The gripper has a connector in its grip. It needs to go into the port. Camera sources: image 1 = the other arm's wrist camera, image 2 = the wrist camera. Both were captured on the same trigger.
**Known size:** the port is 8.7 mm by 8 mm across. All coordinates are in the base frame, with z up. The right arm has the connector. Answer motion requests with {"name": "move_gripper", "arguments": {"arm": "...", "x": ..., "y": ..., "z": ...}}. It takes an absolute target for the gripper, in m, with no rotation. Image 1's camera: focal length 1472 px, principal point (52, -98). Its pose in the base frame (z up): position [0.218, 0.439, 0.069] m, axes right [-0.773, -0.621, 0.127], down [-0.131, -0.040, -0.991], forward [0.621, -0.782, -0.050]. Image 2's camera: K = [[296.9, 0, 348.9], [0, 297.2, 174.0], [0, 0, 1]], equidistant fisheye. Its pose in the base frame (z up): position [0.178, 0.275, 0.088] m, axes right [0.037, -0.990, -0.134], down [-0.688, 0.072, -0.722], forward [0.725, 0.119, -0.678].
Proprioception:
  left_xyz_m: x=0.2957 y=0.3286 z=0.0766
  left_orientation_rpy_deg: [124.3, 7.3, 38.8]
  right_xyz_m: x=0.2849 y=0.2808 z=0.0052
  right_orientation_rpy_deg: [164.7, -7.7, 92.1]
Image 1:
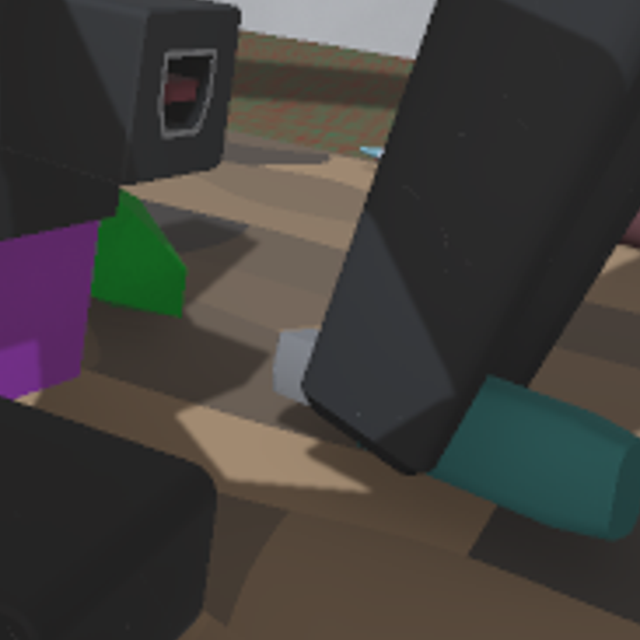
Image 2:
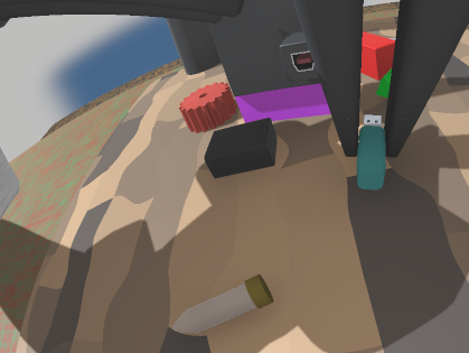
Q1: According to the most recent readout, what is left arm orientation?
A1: [124.3, 7.3, 38.8]

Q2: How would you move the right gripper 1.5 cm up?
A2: {"name": "move_gripper", "arguments": {"arm": "right", "x": 0.2849, "y": 0.2808, "z": 0.0202}}

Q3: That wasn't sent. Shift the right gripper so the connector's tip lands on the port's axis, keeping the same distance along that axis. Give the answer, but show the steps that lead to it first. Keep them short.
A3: Now at x=0.2849 y=0.2808 z=0.0052
Move by x=0.0000 y=0.0274 z=0.0340
x: 0.2849 + 0.0000 = 0.2849
y: 0.2808 + 0.0274 = 0.3082
z: 0.0052 + 0.0340 = 0.0392
=> {"name": "move_gripper", "arguments": {"arm": "right", "x": 0.2849, "y": 0.3082, "z": 0.0392}}
